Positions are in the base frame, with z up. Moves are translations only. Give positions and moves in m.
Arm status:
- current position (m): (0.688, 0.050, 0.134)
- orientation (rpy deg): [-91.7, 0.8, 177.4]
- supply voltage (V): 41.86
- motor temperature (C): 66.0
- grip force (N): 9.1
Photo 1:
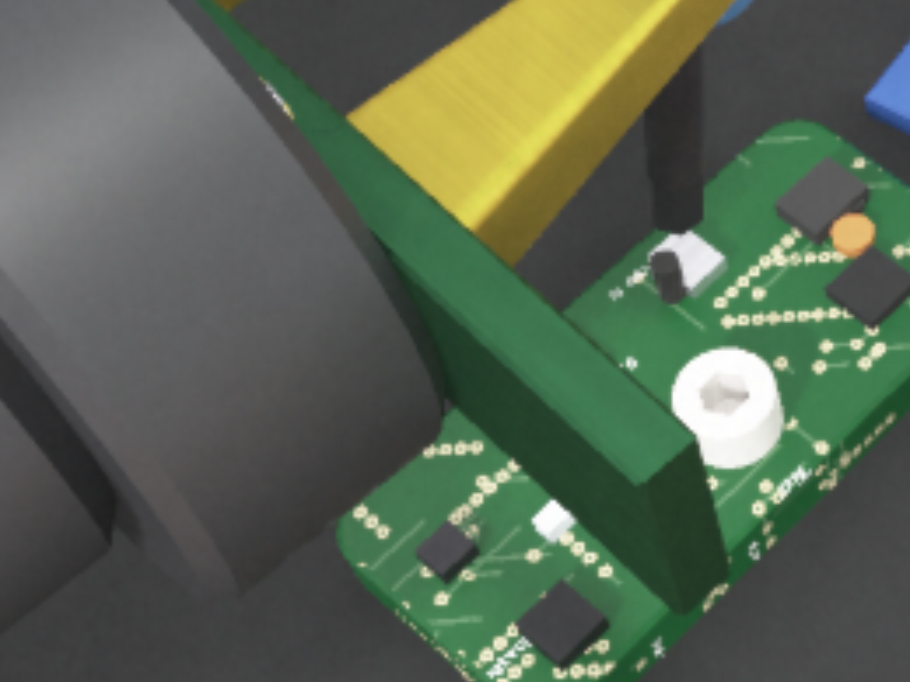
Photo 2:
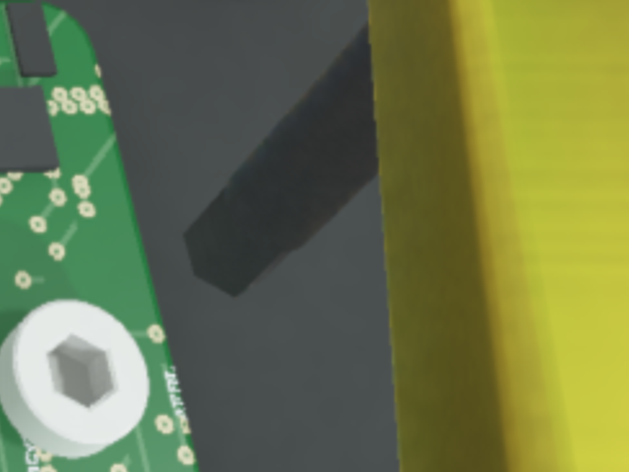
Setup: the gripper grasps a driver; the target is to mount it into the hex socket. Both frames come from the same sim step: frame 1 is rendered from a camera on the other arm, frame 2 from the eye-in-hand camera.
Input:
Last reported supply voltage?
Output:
41.86 V
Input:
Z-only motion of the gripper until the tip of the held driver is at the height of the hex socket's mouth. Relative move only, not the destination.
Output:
(0.000, 0.000, -0.044)
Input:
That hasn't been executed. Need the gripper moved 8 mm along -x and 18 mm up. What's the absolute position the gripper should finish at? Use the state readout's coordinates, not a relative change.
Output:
(0.680, 0.050, 0.152)
